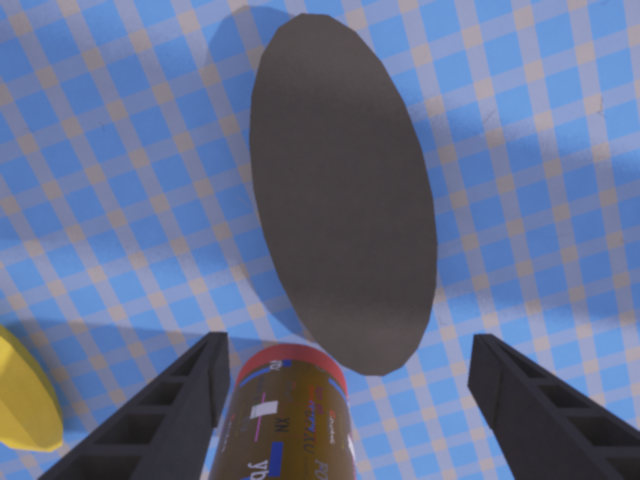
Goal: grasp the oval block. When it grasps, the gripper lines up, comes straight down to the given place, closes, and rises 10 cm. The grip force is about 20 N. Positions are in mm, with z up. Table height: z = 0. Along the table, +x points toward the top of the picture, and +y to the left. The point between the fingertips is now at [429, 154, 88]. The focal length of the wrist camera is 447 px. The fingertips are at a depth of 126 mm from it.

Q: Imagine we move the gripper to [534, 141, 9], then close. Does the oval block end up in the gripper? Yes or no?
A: No

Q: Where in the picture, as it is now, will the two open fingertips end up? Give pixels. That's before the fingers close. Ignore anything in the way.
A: [286, 2] and [464, 5]
